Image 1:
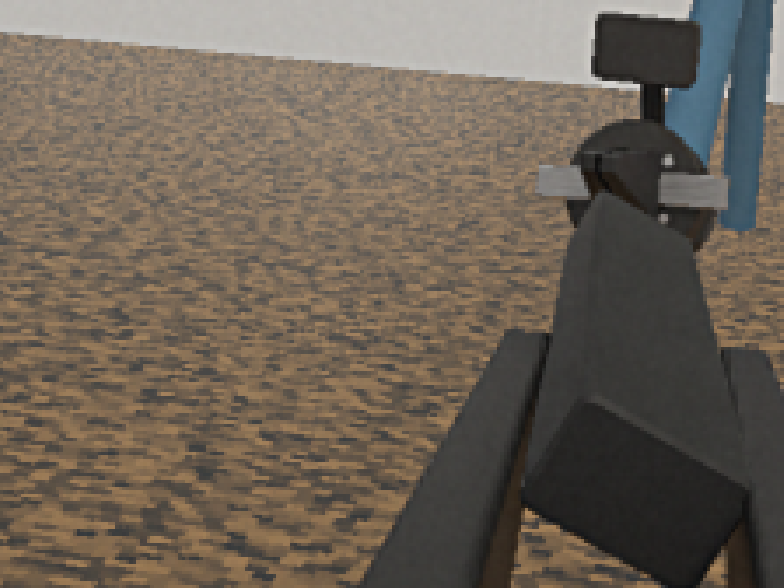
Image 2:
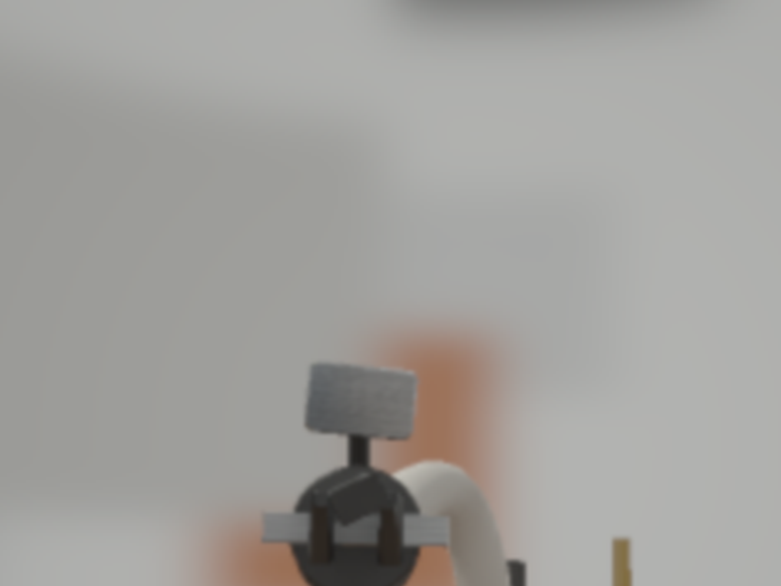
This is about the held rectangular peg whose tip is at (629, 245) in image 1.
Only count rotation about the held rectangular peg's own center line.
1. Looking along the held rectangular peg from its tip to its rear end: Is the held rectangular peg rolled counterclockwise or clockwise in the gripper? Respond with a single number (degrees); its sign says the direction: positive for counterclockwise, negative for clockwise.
27
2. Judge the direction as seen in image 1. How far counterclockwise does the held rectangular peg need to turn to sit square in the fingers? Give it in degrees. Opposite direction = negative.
27
